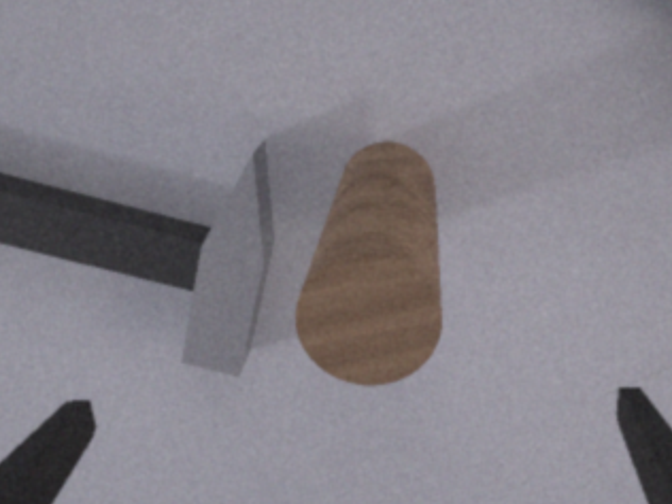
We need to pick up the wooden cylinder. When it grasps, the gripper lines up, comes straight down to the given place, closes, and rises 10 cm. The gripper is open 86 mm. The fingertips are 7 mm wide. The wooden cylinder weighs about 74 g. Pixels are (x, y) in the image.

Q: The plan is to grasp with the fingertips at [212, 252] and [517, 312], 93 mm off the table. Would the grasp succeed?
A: Yes
